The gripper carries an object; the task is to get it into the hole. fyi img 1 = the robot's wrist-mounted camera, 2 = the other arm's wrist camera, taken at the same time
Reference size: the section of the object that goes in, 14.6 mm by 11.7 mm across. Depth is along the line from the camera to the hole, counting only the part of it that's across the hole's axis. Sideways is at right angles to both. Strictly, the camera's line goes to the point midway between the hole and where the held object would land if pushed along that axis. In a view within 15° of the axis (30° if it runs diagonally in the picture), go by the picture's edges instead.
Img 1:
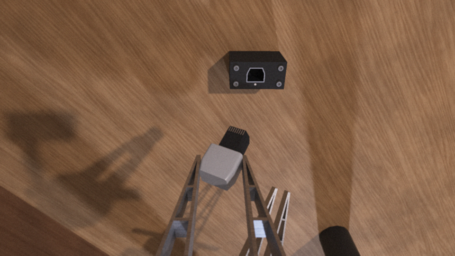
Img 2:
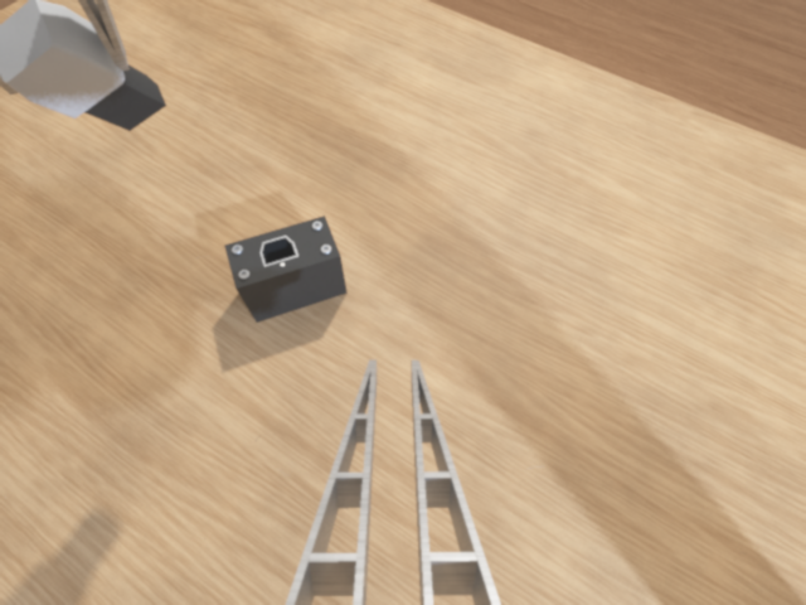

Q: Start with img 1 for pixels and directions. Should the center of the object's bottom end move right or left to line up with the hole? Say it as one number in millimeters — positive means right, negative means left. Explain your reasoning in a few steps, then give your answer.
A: Tip at (238, 133), hole at (255, 75)
Gap along the axis ≈ 94.3 mm
Pushed straight in, it lands at (232, 79)
Its miss has a component of 23.3 px left
Scale that way ≈ 1.09 px/mm
Offset = 23.3 / 1.09 = 21.4 mm
So: 21.4
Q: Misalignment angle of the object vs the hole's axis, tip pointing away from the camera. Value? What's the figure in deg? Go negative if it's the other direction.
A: -14
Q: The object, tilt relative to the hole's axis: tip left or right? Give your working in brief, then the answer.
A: Tip at (238, 133)
30 mm back along its center line: (216, 174)
If it were straight, that would be at (241, 165)
The difference has a component of 28.0 px left
At about 1.88 px/mm, that's 28.0 / 1.88 = 14.9 mm
Its back end leans asin(14.9 / 30) = 30° that way, so its tip points right
So: Right
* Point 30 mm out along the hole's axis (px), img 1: (259, 87)
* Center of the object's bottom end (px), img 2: (141, 101)
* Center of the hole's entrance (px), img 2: (277, 250)
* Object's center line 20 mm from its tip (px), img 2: (78, 70)
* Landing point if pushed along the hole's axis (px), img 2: (236, 269)
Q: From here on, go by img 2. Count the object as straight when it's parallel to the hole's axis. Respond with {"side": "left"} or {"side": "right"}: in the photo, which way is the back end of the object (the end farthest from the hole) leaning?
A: {"side": "left"}
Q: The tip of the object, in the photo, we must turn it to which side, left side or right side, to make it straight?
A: left
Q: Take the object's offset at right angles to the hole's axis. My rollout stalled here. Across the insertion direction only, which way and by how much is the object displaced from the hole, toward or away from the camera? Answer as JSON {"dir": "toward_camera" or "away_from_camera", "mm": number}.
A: {"dir": "toward_camera", "mm": 1.3}
